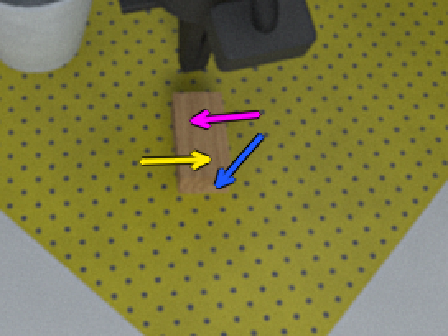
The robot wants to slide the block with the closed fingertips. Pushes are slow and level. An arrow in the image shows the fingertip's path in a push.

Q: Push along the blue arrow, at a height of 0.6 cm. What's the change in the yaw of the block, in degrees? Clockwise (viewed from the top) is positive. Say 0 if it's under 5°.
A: 23
